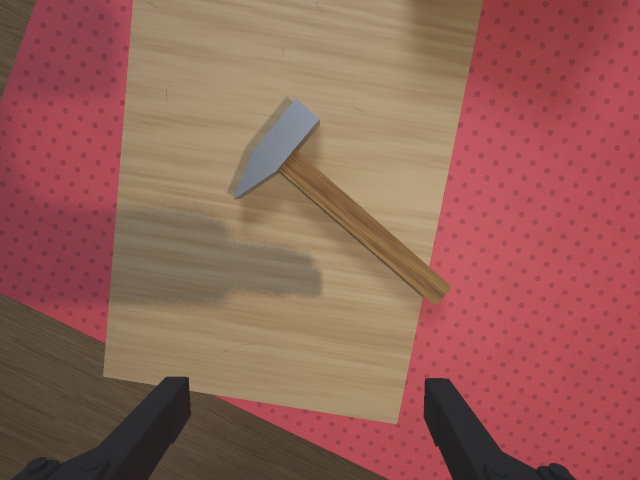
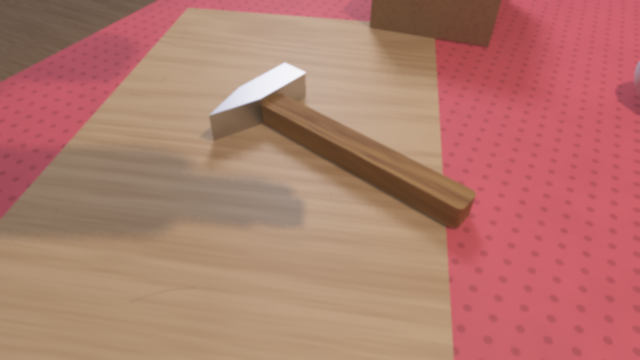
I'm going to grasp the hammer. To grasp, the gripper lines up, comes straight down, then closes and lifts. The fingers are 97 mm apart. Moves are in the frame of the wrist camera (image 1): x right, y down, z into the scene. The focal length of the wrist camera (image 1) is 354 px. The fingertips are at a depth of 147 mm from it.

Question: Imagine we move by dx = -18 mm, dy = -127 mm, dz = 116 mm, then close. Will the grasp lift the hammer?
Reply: Yes

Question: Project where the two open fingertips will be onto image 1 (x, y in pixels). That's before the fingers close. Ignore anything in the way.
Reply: (222, 157) and (352, 155)

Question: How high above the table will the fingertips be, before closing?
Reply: 9 mm

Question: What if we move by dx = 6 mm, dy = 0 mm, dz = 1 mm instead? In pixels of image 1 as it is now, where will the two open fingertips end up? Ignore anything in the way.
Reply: (205, 395) and (438, 396)

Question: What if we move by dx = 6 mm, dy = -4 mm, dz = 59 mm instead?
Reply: (236, 344) and (403, 345)

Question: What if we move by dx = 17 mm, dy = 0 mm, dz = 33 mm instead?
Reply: (247, 367) and (439, 368)

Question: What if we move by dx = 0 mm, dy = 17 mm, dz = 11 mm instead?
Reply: (198, 423) and (416, 425)
